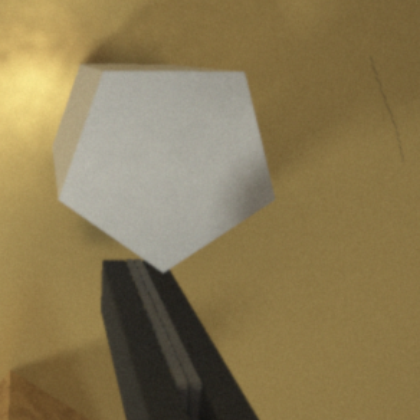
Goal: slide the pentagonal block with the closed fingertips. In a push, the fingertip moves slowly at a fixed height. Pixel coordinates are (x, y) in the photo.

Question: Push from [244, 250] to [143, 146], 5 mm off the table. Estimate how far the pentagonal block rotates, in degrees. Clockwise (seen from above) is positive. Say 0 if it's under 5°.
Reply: 0
